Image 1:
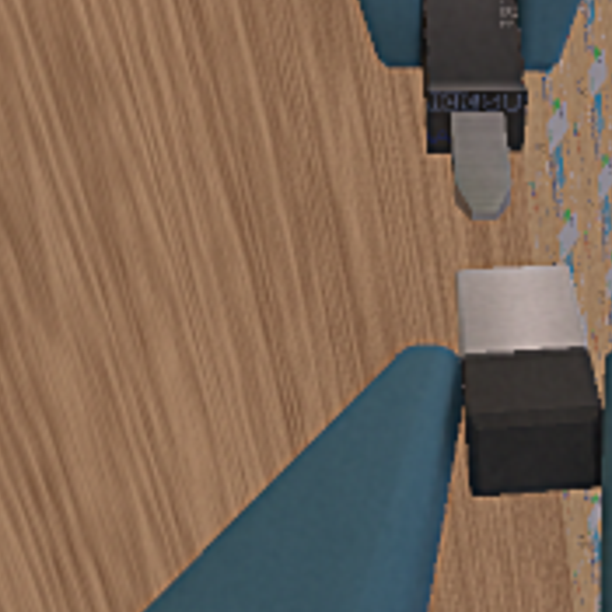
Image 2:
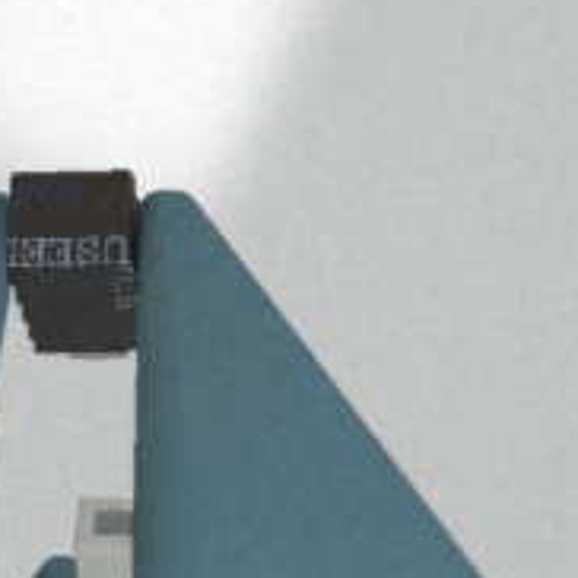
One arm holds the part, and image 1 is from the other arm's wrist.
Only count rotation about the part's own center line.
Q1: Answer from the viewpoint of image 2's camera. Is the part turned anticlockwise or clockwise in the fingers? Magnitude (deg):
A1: 1° anticlockwise
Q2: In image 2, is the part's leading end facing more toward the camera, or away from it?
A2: away
